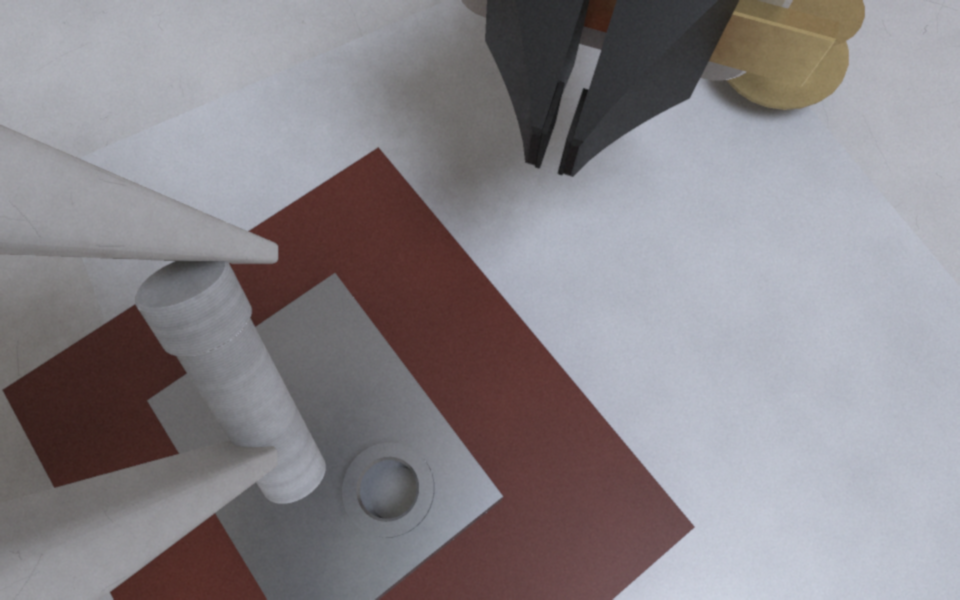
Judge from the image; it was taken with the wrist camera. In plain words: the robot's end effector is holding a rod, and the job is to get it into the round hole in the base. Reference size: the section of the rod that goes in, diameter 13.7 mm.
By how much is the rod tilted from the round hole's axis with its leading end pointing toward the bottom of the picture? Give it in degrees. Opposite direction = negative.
32
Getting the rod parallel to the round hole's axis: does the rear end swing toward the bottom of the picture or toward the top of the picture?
Down
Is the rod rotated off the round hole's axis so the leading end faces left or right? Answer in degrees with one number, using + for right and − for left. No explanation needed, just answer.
11
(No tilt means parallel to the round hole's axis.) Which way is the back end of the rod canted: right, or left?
It's canted left.
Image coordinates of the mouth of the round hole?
(387, 488)
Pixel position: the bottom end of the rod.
(294, 475)
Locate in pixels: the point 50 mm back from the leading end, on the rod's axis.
(185, 287)
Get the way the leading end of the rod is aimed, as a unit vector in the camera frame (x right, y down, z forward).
[0.20, 0.78, 0.59]
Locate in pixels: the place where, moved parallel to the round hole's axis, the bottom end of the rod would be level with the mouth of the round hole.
(334, 490)
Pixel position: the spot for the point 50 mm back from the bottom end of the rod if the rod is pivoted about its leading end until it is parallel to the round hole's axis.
(198, 441)
